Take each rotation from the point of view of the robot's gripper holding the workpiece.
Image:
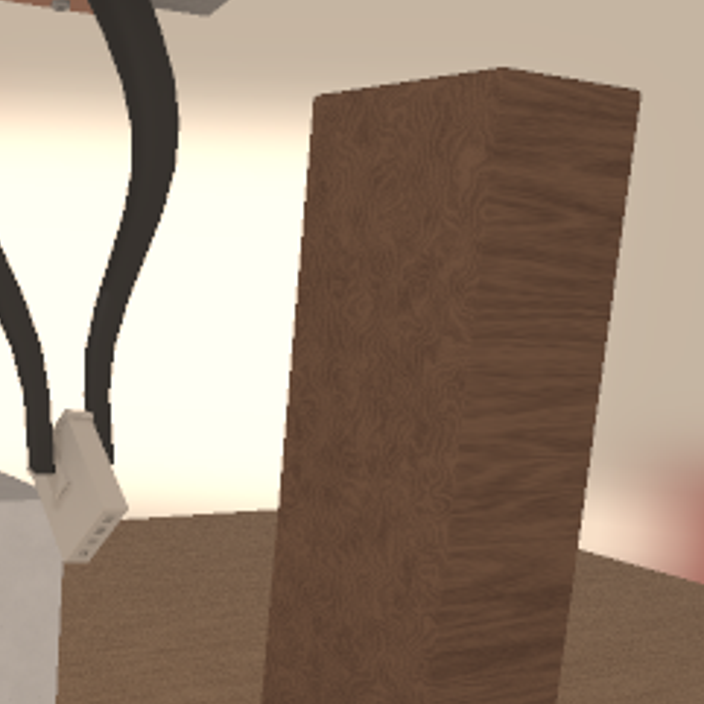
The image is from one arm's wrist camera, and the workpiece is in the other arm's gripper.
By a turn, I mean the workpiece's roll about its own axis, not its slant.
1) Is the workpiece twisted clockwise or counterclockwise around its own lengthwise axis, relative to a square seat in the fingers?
Counterclockwise
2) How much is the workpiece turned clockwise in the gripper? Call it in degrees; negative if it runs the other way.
-8.1
